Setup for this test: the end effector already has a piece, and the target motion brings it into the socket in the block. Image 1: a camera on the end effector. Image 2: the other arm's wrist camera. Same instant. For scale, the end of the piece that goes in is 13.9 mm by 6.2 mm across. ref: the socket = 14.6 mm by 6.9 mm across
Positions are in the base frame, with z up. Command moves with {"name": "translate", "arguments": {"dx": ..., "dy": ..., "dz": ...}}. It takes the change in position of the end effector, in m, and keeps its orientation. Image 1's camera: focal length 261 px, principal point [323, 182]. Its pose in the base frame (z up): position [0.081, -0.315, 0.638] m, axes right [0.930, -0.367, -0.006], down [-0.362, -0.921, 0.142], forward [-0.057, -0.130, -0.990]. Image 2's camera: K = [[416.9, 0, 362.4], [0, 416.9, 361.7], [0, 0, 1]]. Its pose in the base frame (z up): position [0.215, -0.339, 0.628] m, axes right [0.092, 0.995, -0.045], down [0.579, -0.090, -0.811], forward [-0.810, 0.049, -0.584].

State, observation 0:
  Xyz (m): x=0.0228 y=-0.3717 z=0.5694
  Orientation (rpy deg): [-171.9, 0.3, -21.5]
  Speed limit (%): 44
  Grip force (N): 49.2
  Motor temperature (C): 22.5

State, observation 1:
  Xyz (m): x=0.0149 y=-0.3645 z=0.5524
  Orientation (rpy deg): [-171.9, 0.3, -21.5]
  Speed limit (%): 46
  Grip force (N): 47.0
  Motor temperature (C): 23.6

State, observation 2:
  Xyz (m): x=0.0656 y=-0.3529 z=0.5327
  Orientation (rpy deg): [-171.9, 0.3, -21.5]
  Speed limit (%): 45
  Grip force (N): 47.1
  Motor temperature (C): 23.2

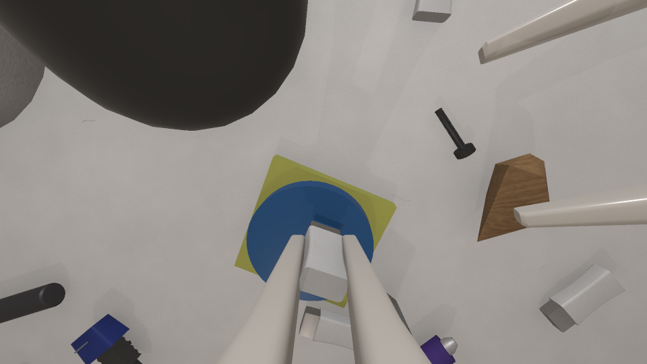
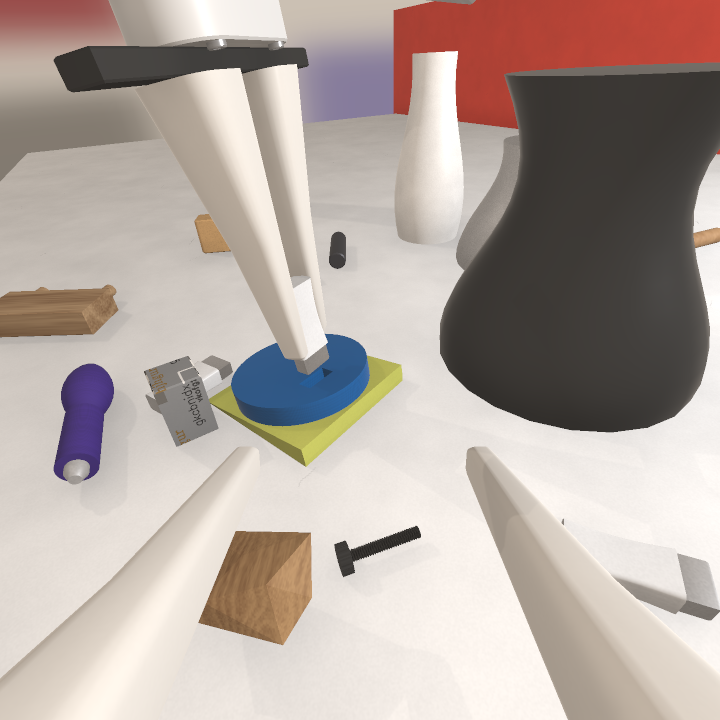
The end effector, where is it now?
x=0.0656 y=-0.3529 z=0.5327

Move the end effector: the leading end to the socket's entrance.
{"name": "translate", "arguments": {"dx": 0.0020, "dy": 0.0003, "dz": -0.0054}}
